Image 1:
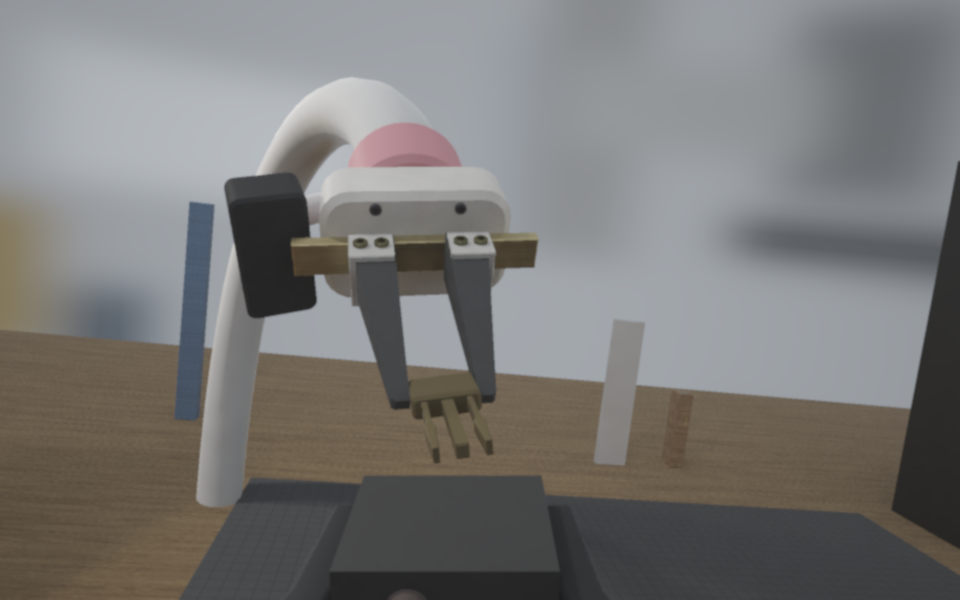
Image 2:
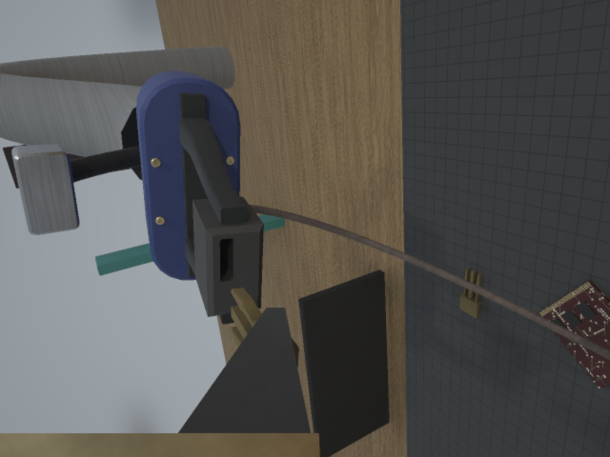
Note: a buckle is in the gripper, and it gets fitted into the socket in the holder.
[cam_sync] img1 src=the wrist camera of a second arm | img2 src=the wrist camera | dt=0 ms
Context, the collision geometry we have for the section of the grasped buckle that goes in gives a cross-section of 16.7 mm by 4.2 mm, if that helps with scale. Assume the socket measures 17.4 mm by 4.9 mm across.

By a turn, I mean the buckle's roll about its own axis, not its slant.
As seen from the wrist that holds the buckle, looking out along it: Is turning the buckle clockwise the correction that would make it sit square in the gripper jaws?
No

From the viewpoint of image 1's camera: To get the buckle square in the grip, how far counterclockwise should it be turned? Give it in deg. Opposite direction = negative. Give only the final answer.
-4
